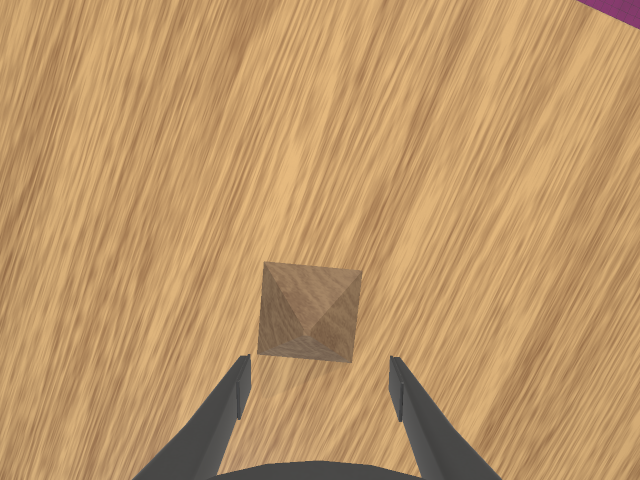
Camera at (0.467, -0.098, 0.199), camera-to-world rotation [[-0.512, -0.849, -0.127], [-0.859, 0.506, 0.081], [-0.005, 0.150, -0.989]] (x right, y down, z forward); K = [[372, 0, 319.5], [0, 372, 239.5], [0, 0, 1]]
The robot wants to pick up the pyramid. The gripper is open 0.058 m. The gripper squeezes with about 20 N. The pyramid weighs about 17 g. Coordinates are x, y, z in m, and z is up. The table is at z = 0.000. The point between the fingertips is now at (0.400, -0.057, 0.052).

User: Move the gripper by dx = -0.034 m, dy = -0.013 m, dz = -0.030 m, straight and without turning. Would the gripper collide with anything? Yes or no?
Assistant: No

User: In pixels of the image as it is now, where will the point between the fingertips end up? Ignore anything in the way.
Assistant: (376, 383)

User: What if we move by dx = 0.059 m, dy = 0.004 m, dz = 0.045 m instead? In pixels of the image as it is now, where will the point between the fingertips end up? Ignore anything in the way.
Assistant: (198, 290)

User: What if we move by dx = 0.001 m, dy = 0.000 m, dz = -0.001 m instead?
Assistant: (319, 369)

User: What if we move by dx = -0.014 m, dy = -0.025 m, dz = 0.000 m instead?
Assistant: (387, 371)

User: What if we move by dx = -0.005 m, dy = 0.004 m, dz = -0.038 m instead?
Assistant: (317, 347)
